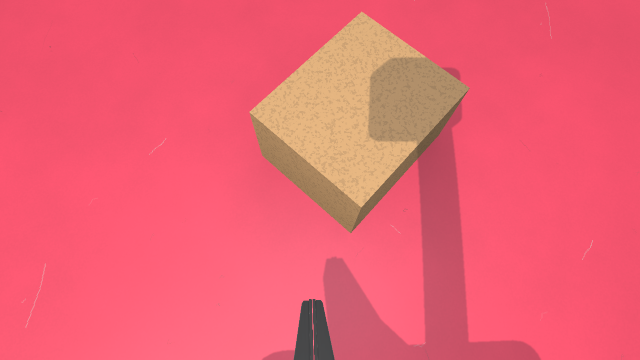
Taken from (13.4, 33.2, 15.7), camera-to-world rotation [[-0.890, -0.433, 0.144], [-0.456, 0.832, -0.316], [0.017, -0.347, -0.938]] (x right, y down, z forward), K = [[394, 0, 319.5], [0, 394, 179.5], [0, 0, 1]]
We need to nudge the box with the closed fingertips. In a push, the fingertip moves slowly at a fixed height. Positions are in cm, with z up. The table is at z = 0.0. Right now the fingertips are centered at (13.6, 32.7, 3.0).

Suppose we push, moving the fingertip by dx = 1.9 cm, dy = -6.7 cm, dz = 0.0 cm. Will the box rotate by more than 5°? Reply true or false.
false
